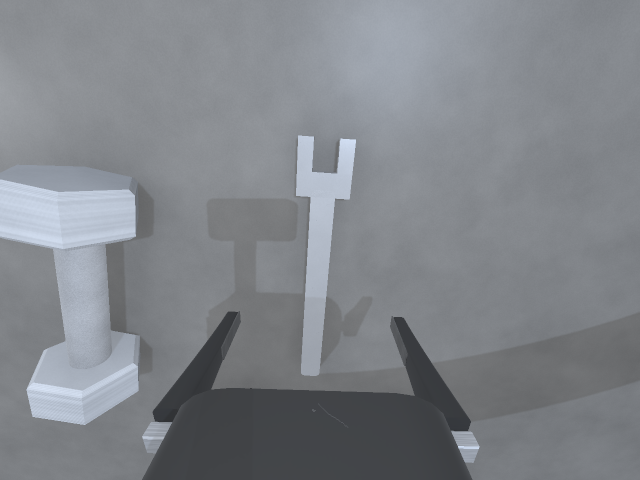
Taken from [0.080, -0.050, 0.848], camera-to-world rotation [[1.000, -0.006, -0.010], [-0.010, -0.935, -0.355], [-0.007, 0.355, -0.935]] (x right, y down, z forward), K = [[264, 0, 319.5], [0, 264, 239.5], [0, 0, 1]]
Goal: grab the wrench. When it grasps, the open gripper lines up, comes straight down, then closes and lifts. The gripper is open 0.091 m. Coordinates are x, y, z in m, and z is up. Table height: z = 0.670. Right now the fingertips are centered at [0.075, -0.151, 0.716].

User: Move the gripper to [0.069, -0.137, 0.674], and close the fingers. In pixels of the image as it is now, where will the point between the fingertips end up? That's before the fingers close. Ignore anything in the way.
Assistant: [308, 266]

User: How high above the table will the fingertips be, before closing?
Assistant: 0.004 m

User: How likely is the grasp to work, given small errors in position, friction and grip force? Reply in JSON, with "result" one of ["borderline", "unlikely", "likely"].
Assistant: {"result": "likely"}
